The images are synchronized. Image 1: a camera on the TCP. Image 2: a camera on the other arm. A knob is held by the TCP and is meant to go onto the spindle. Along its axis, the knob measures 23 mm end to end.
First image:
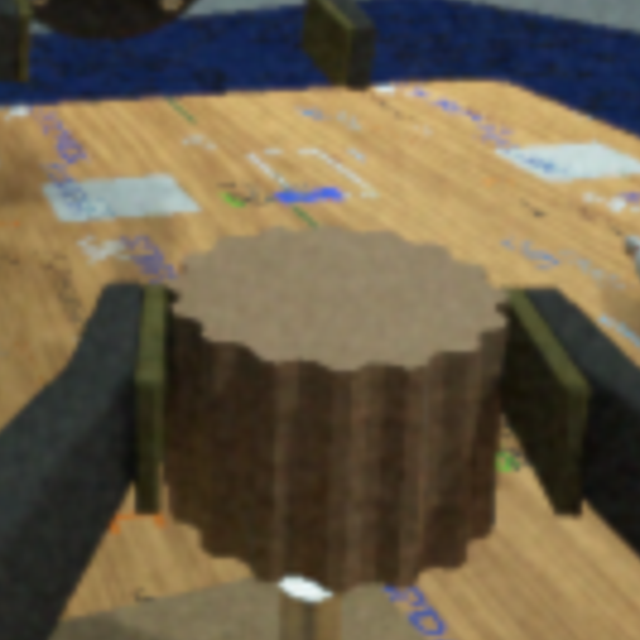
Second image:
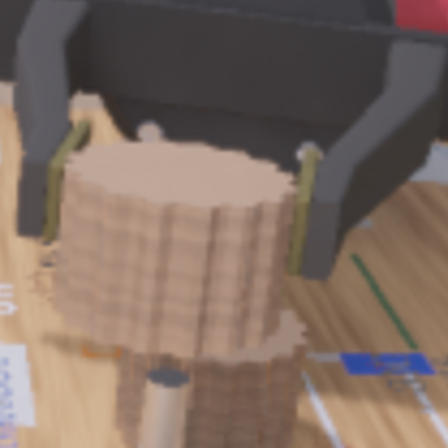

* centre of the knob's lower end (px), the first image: (328, 486)
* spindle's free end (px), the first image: (311, 579)
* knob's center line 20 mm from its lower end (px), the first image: (334, 312)
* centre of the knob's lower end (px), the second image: (165, 313)
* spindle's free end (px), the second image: (168, 377)
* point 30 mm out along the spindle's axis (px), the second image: (188, 197)
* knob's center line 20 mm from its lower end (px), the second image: (179, 189)
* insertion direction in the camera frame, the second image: [-0.07, 0.96, 0.28]
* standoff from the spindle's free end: 10.8 mm
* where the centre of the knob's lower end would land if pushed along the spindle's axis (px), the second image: (158, 375)
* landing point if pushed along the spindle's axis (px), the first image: (325, 579)
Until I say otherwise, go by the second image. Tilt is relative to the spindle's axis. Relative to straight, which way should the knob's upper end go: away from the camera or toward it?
Its upper end should go toward the camera.
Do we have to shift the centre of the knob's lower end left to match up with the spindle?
no
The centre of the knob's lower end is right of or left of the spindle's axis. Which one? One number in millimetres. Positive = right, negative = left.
-1.6
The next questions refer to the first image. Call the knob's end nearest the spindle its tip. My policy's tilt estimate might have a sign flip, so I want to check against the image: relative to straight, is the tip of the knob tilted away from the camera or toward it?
The tip is tilted away from the camera.
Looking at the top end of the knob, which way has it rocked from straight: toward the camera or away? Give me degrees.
Toward the camera, 3°
